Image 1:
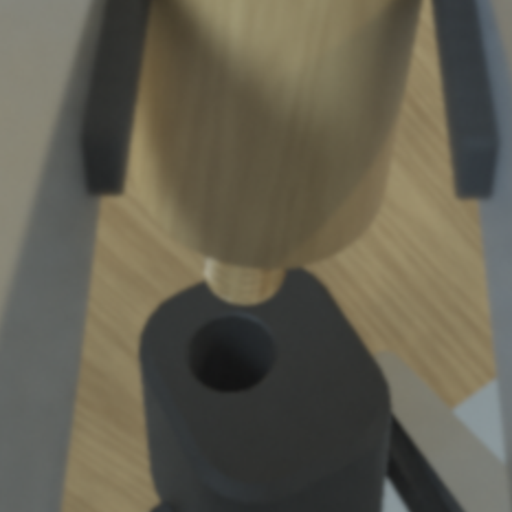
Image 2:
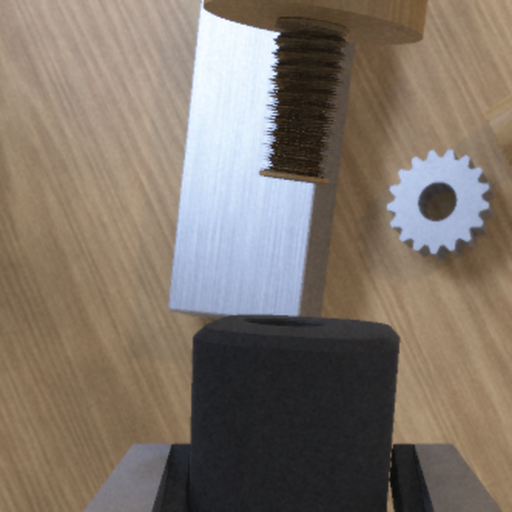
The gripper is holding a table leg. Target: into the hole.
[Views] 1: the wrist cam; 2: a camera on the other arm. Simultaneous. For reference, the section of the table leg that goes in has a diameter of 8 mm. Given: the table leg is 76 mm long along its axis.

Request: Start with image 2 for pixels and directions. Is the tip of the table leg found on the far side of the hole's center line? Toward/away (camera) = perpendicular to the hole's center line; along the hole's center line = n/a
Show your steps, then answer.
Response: Image 2: tip at (293, 180), hole at (285, 322)
Image 1: tip at (243, 271), hole at (231, 351)
Let g be the gap along the axis, d the offset away from image 2's camera, and s the offset to the right in image 2
s ≈ 0.1 mm
In image 2 it looks 15.3 mm out along the axis: 1.0 g + 0.09 d = 15.3
In image 1 it looks 7.2 mm out along the axis: 0.57 g + 0.7 d + 0.44 s = 7.2
Solving: g = 15.5 mm, d = -2.4 mm
So: No
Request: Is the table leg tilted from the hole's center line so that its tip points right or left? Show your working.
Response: Tip at (293, 180)
10 mm back along its center line: (305, 81)
If it were straight, that would be at (298, 81)
The difference has a component of 7.7 px right
At about 9.5 px/mm, that's 7.7 / 9.5 = 0.8 mm
Its back end leans asin(0.8 / 10) = 5° that way, so its tip points left
So: Left
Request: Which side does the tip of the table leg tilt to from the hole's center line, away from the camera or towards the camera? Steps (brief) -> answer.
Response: Tip at (293, 180)
10 mm back along its center line: (305, 81)
If it were straight, that would be at (298, 81)
The difference has a component of 1.2 px towards the camera
At about 1.58 px/mm, that's 1.2 / 1.58 = 0.8 mm
Its back end leans asin(0.8 / 10) = 5° that way, so its tip points away from the camera
So: Away
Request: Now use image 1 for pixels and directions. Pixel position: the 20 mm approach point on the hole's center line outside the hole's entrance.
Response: (227, 224)
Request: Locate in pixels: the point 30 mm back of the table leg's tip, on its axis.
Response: (278, 43)
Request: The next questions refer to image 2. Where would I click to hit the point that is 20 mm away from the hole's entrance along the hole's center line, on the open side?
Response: (294, 139)
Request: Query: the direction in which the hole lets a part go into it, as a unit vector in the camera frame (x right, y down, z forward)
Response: [-0.05, 0.97, 0.24]
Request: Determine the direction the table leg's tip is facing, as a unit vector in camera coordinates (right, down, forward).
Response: [-0.13, 0.94, 0.31]
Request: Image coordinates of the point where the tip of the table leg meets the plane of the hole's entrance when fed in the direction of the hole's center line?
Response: (286, 324)
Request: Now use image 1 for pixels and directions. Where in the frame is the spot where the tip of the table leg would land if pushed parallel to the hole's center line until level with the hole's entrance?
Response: (245, 368)
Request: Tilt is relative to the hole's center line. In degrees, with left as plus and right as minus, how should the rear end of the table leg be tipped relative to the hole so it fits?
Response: +6°
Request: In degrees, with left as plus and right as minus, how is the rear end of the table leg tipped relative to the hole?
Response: -6°
